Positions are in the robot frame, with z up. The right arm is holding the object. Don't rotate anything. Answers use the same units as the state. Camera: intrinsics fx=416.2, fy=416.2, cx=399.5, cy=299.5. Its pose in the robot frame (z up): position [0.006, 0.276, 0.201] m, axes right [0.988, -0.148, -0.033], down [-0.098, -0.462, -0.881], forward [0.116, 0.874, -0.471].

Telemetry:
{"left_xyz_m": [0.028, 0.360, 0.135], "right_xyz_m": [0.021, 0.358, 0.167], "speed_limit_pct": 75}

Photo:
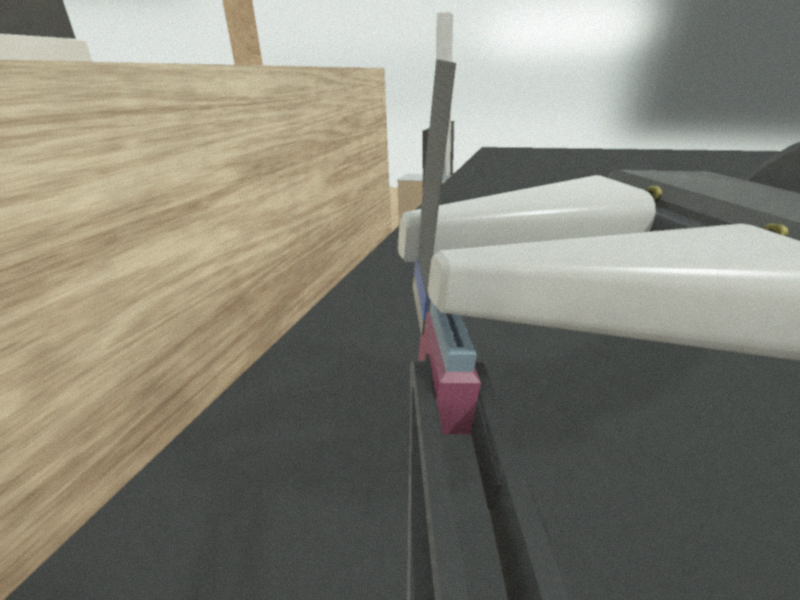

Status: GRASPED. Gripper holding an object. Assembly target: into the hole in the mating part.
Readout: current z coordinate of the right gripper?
0.167

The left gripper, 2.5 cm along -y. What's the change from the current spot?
[0.000, -0.025, 0.000]

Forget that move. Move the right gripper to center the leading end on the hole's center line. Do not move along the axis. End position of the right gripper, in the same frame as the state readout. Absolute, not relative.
[0.029, 0.357, 0.166]
